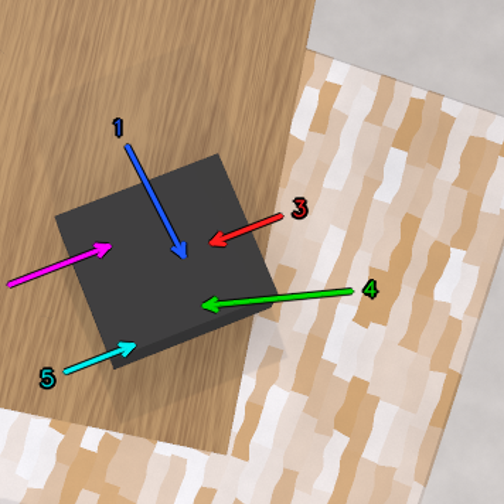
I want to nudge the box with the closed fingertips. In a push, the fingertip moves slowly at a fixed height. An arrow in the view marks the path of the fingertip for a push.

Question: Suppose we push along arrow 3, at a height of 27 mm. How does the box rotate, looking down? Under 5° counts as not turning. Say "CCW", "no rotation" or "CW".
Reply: no rotation

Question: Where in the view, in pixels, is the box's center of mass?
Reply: (165, 263)

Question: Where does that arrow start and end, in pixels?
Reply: From (280, 216) to (211, 242)
